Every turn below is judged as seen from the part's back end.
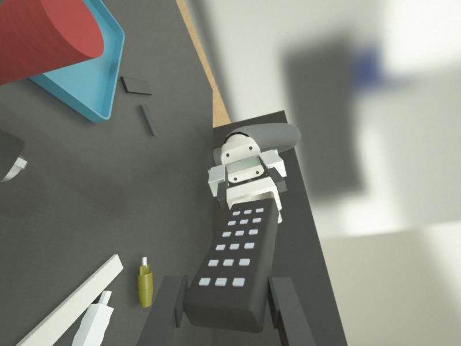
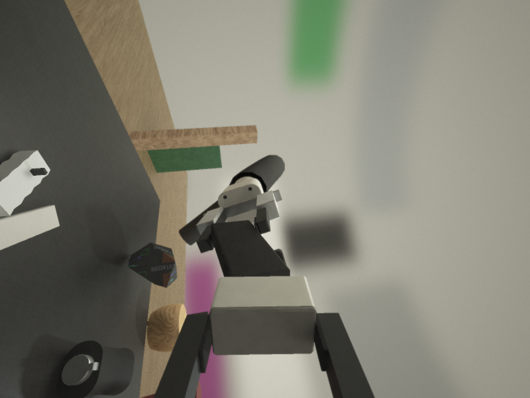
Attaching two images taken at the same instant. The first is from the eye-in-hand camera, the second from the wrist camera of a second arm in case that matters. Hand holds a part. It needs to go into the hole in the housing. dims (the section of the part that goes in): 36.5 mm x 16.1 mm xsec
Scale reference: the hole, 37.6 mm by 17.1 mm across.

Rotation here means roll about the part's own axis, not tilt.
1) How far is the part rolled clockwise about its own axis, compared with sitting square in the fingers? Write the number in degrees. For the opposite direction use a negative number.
-21
